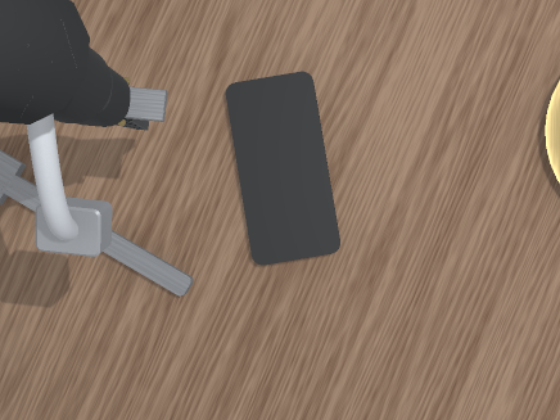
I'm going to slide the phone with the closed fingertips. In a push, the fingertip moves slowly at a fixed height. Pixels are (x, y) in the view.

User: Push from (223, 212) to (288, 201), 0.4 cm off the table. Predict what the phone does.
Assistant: It slides, and turns counterclockwise by about 25° (seen from above).
